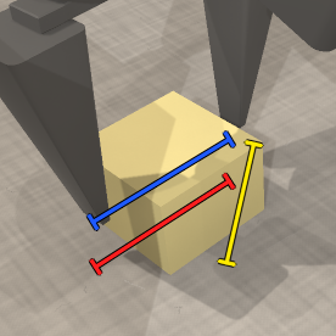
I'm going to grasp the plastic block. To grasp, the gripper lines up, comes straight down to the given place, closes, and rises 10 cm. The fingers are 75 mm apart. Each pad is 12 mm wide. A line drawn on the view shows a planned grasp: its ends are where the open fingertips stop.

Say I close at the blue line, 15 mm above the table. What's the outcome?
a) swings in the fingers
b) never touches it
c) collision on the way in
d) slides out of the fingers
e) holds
e
